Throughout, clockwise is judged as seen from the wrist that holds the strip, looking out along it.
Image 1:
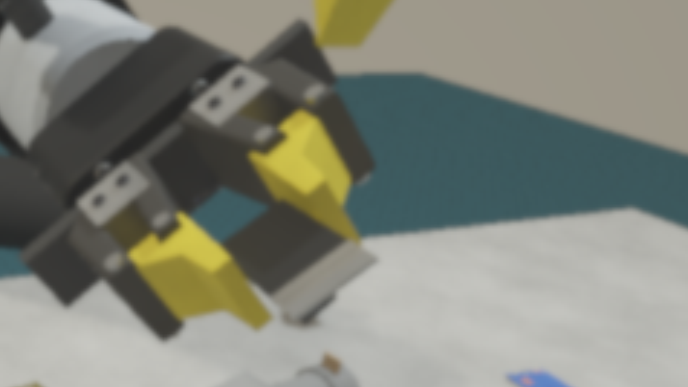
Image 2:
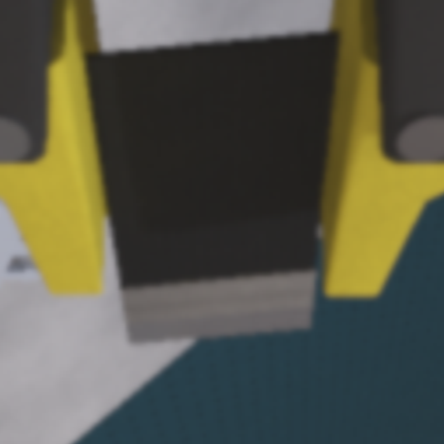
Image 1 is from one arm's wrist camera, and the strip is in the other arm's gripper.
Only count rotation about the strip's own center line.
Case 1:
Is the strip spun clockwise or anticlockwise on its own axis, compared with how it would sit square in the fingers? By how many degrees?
5.6° anticlockwise
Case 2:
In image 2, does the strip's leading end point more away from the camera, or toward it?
away
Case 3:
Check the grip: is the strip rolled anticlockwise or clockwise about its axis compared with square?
anticlockwise
